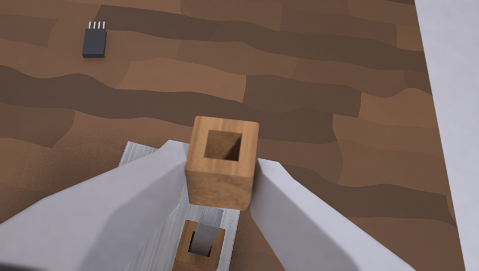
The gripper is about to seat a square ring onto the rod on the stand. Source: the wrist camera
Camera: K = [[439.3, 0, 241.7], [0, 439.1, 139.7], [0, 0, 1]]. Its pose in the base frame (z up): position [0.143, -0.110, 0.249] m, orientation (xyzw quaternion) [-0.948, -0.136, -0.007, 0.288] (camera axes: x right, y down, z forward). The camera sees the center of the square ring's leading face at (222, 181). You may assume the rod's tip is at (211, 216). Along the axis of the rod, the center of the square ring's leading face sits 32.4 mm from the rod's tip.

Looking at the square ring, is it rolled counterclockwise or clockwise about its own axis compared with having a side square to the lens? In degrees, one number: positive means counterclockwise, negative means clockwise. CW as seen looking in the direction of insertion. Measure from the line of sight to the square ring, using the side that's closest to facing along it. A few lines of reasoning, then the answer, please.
Across its leading end, its midline runs from (193, 178) to (252, 185)
Square to the camera, that would run from (193, 181) to (252, 181)
So it's rolled about 7° clockwise
Answer: -7
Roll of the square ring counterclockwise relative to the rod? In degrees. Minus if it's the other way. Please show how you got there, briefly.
Across its leading end, its midline runs from (193, 178) to (252, 185)
Matched to the rod, that would run from (194, 176) to (251, 186)
So it's rolled about 4° counterclockwise
Answer: 4
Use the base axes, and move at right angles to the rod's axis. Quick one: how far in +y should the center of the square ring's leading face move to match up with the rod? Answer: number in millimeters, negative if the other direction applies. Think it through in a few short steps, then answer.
Move right ≈ 0.9 mm, along [0.99, -0.05, -0.12]
Move away from the camera ≈ 0.8 mm, along [0.05, 1.00, -0.02]
y: 0.9 × -0.05 + 0.8 × 1.0 = 0.8 mm
Answer: 0.8
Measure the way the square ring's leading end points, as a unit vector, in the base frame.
[0.06, -0.02, -1.00]
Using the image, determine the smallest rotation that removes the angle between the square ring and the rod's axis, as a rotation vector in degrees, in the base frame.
[1, 10, 0]
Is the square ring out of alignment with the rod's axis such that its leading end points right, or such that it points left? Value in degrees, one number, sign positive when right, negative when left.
10
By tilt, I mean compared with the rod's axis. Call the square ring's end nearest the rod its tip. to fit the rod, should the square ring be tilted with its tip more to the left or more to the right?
left
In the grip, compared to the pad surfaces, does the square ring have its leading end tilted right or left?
right
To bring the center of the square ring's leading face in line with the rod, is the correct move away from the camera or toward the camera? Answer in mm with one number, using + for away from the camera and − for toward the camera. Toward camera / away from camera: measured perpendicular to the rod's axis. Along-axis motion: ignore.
0.8
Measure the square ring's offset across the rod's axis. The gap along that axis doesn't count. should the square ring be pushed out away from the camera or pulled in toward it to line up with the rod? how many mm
pushed out away from the camera, 0.8 mm
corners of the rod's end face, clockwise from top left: (204, 205), (223, 210), (219, 228), (199, 223)
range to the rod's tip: 17.7 cm
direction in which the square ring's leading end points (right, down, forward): [-0.04, 0.57, 0.82]
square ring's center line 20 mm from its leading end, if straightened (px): (234, 151)
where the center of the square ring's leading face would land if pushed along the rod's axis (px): (209, 217)
